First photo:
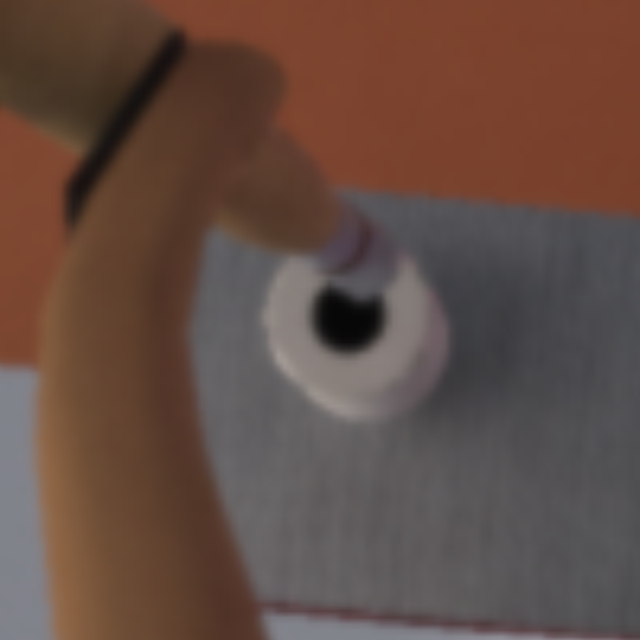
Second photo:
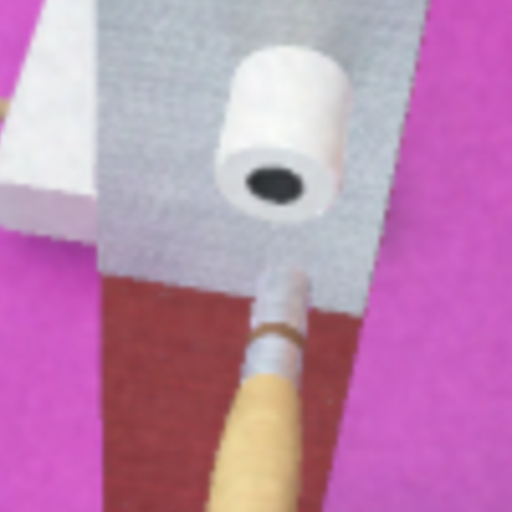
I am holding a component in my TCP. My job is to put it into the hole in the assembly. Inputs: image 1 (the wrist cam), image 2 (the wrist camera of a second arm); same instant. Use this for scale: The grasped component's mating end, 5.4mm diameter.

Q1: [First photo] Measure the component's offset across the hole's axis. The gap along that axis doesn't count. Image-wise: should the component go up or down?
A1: Down
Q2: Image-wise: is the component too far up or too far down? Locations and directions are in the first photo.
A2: Too far up
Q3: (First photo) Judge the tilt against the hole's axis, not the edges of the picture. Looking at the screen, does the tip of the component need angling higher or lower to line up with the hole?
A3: Higher
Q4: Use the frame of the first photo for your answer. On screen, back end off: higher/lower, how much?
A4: Higher, 2°
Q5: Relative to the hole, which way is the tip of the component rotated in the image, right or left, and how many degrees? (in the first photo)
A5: Right, 10 degrees
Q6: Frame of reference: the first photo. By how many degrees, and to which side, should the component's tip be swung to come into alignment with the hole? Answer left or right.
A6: 10 degrees, left
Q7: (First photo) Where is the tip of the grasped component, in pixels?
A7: (367, 262)
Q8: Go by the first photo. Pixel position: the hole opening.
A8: (348, 315)
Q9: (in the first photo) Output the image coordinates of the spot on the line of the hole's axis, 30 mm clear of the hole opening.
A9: (290, 246)
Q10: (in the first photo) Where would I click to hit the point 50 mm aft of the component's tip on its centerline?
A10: (111, 78)
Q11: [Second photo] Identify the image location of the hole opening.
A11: (275, 185)
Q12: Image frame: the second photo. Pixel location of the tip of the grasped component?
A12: (284, 284)
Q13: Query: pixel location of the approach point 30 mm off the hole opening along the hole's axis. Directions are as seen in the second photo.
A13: (228, 436)
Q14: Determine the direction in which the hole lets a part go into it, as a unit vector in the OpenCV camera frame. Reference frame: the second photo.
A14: [0.16, -0.78, 0.60]
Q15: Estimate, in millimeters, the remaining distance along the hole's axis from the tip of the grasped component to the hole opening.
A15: 10.3 mm
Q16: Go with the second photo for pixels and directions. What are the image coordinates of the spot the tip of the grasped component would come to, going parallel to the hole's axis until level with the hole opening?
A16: (298, 204)
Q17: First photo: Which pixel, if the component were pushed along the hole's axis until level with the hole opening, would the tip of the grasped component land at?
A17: (384, 285)
